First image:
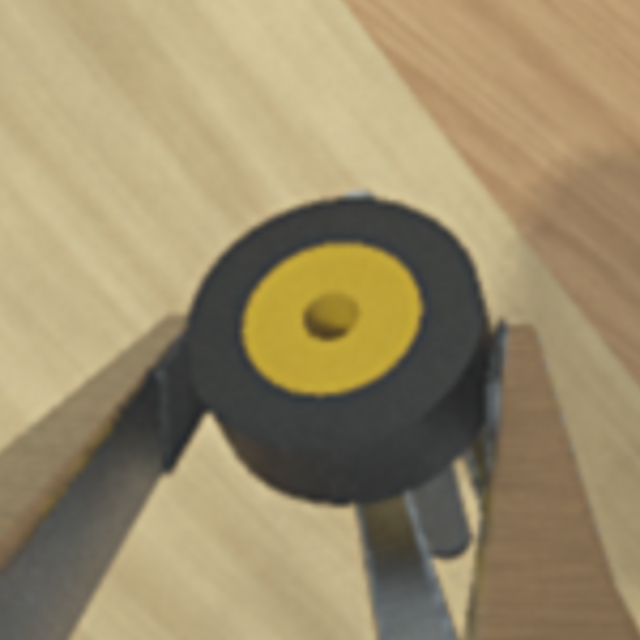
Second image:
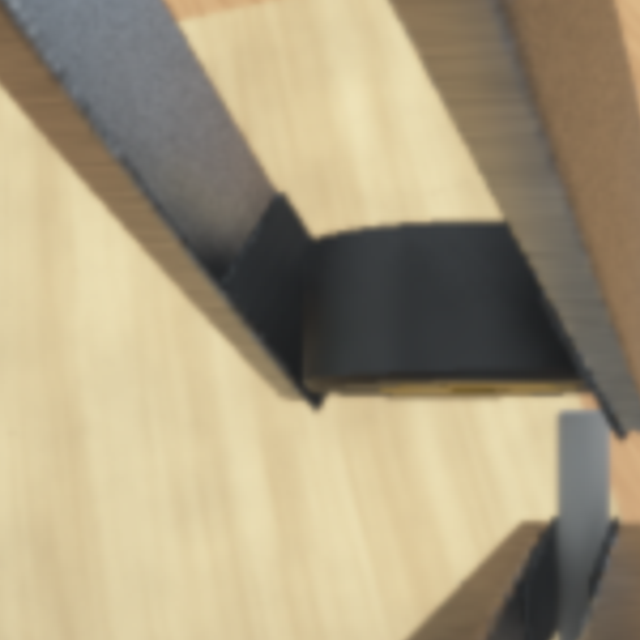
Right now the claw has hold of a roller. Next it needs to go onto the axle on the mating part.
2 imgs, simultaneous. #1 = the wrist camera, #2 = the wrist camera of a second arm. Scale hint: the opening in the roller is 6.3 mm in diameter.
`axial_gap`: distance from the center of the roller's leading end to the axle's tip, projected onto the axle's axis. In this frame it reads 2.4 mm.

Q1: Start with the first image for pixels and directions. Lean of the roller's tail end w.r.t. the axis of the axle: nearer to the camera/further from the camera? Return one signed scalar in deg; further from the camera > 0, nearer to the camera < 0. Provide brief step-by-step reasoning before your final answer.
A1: Leading end at (357, 381)
10 mm back along its center line: (337, 333)
If it were straight, that would be at (342, 336)
The difference has a component of 4.3 px further from the camera
At about 7.69 px/mm, that's 4.3 / 7.69 = 0.6 mm
Its tail end leans asin(0.6 / 10) = 3° that way, so its leading end points nearer to the camera
Answer: 3

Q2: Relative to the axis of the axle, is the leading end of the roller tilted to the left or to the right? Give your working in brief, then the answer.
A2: Leading end at (357, 381)
10 mm back along its center line: (337, 333)
If it were straight, that would be at (342, 336)
The difference has a component of 4.0 px to the left
At about 9.11 px/mm, that's 4.0 / 9.11 = 0.4 mm
Its tail end leans asin(0.4 / 10) = 2° that way, so its leading end points to the right
Answer: right

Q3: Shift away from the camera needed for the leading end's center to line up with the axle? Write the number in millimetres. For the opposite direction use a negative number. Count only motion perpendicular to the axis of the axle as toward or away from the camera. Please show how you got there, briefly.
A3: The first image: leading end at (357, 381), axle at (357, 205)
The second image: leading end at (478, 390), axle at (583, 410)
Let g be the gap along the axis, d the offset away from the first image's camera, and s the offset to the right in the first image
s ≈ -5.9 mm
In the first image it looks -19.6 mm out along the axis: 0.61 g + 0.79 d + 0.02 s = -19.6
In the second image it looks 1.8 mm out along the axis: 1.0 g + 0.02 d = 1.8
Solving: g = 2.3 mm, d = -26.5 mm
Answer: 26.5
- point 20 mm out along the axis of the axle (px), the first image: (331, 103)
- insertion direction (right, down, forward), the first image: [0.05, 0.65, 0.75]
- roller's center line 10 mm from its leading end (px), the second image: (476, 284)
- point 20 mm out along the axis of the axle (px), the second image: (586, 232)
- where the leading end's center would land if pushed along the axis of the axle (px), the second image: (477, 415)
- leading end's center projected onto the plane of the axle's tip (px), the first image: (360, 391)

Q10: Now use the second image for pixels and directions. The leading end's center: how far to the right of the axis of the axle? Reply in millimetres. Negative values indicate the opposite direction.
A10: -10.9

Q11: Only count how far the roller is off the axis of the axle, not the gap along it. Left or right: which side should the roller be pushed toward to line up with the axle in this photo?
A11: right
